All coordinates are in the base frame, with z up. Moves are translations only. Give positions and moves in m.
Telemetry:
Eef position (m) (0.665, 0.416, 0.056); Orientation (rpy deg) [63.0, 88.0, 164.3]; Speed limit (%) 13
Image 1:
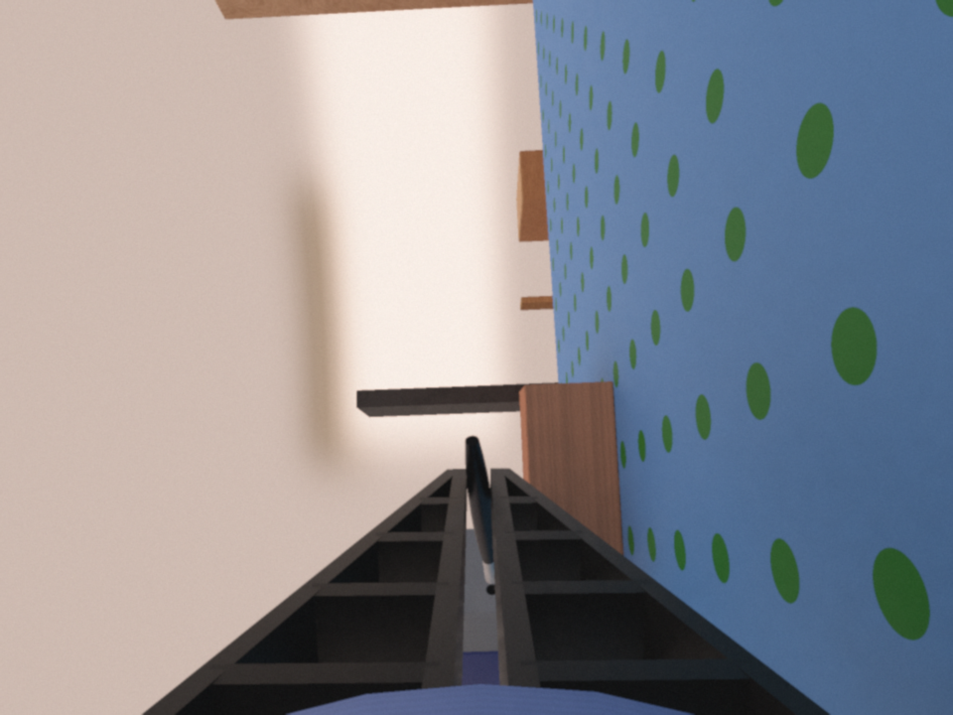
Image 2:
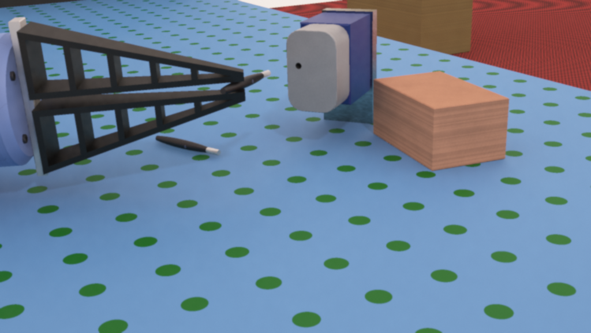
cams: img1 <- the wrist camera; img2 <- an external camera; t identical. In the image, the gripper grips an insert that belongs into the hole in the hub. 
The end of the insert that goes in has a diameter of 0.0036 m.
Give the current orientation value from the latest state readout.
[63.0, 88.0, 164.3]
